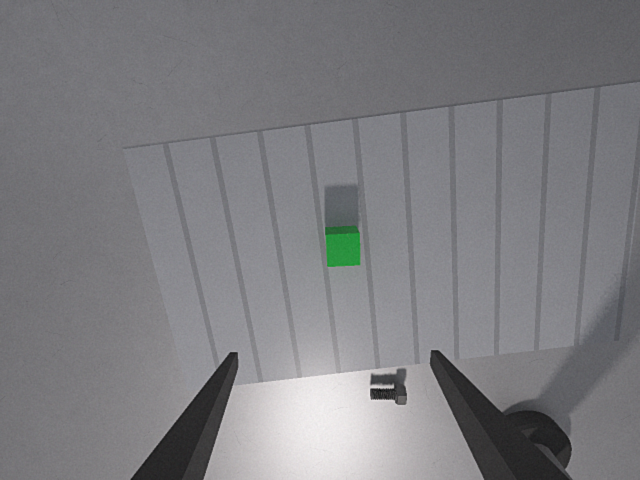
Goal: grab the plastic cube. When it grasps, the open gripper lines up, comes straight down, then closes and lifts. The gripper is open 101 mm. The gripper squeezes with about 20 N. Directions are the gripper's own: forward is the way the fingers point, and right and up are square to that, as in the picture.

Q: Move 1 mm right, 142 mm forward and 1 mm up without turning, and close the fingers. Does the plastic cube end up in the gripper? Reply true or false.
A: false
